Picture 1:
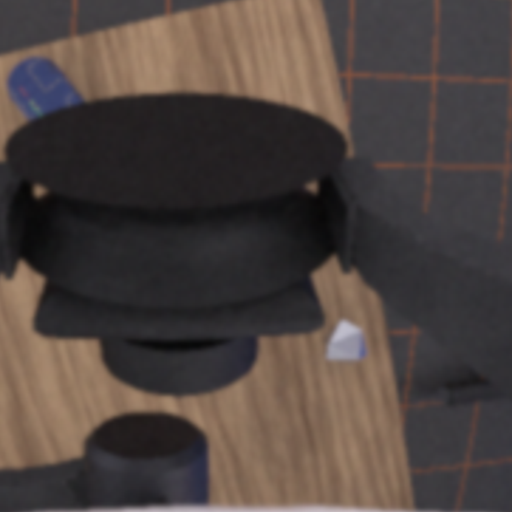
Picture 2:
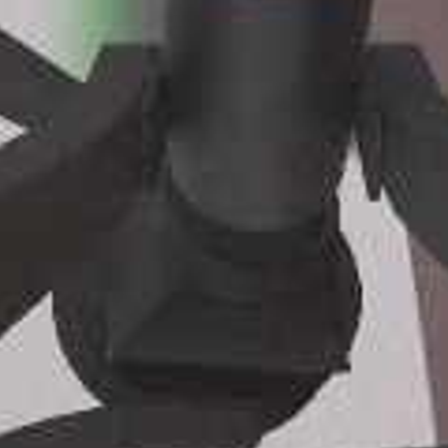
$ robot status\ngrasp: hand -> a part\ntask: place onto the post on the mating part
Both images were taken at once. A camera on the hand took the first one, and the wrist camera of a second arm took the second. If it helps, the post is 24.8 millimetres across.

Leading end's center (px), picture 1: [179, 349]
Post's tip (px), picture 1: [145, 433]
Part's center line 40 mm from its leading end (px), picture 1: [175, 151]
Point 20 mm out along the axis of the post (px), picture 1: [140, 342]
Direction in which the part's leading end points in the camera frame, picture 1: [0.00, 0.96, 0.27]
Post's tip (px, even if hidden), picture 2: [257, 164]
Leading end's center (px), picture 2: [253, 193]
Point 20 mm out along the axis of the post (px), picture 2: [253, 237]
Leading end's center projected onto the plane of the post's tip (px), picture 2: [256, 125]
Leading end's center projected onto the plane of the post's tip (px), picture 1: [182, 432]

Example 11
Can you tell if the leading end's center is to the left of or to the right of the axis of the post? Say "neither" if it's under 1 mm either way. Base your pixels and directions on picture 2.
neither

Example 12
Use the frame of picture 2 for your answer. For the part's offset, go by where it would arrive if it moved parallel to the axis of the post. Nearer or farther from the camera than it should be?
farther

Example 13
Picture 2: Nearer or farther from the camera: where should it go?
nearer

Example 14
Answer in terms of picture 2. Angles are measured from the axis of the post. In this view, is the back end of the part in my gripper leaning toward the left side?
Yes
